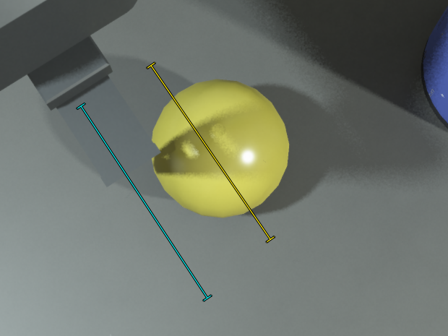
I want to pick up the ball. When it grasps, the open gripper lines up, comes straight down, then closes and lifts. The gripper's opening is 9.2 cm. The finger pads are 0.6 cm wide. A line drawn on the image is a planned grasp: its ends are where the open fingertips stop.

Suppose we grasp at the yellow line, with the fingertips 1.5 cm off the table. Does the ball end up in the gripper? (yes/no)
yes
